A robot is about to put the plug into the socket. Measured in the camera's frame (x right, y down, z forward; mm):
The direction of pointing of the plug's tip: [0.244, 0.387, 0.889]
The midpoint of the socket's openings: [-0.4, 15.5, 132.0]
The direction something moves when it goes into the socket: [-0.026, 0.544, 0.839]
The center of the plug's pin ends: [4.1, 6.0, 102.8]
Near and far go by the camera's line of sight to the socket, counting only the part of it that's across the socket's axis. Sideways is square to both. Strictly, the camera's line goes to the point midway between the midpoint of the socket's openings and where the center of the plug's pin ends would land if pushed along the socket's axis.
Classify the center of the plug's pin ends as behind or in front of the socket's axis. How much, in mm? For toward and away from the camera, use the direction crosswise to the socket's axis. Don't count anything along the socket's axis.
In front, 7.5 mm
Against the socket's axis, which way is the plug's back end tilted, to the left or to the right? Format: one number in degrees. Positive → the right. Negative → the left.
-15
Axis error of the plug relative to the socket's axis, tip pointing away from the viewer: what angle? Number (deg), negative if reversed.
11
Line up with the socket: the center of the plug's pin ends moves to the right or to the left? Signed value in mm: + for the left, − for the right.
4.4
